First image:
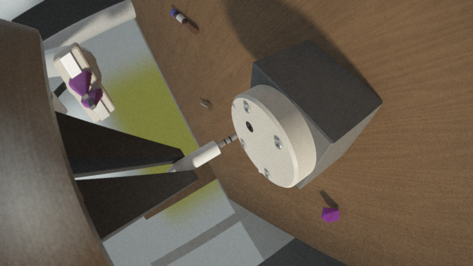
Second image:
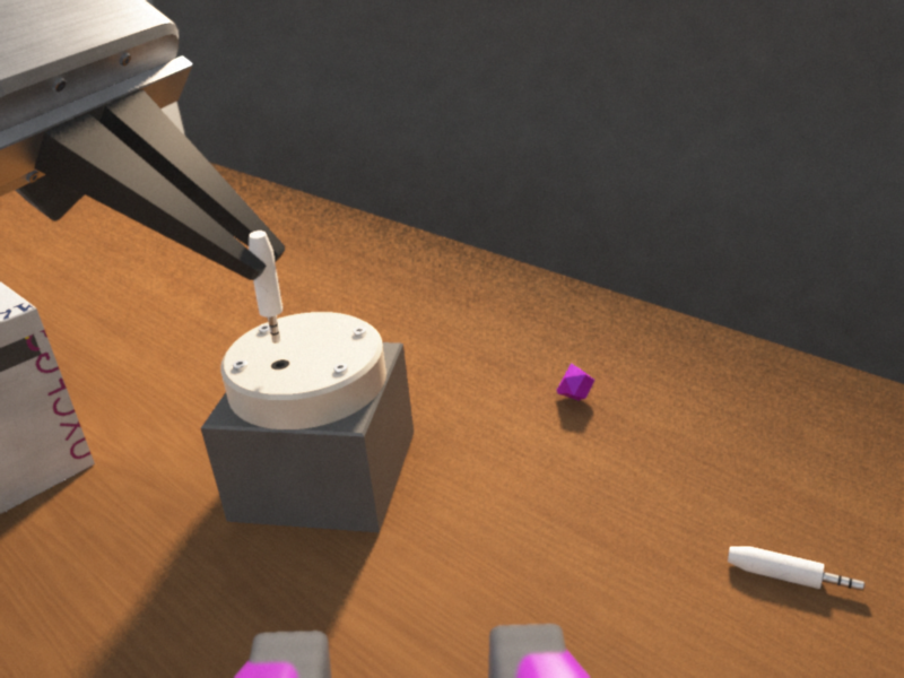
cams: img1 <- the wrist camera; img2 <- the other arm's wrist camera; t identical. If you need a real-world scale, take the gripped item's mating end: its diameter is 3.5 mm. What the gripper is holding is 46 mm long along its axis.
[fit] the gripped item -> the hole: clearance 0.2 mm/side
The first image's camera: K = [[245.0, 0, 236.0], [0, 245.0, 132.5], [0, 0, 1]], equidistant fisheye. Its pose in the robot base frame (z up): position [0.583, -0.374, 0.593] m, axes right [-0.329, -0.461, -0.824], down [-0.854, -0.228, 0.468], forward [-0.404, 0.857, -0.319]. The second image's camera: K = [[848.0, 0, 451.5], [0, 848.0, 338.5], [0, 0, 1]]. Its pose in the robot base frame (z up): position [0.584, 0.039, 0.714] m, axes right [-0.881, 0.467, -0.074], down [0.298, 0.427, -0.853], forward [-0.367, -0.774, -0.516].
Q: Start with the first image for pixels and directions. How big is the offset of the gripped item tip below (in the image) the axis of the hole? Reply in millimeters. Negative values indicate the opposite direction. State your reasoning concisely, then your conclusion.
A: Leading end at (236, 135), hole at (249, 126)
Gap along the axis ≈ 10.2 mm
Pushed straight in, it lands at (250, 127)
Its miss has a component of 0.9 px down in the image
Scale that way ≈ 1.63 px/mm
Offset = 0.9 / 1.63 = 0.6 mm
Answer: 0.6
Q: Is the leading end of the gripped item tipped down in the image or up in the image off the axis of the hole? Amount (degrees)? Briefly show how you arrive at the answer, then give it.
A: Leading end at (236, 135)
30 mm back along its center line: (193, 160)
If it were straight, that would be at (192, 160)
The difference has a component of 0.6 px down in the image
At about 1.75 px/mm, that's 0.6 / 1.75 = 0.3 mm
Its rear end leans asin(0.3 / 30) = 1° that way, so its leading end points up in the image
Answer: up, 1°
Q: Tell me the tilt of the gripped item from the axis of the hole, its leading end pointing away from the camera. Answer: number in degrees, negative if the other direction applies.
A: -2
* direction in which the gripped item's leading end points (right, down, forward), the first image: [0.83, -0.48, 0.29]
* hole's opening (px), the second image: (280, 364)
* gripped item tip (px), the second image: (276, 342)
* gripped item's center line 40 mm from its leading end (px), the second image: (260, 249)
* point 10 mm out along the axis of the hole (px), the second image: (275, 343)
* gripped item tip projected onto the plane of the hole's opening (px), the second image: (281, 363)
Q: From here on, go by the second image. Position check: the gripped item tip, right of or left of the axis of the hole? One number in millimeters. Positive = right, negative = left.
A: 0.4
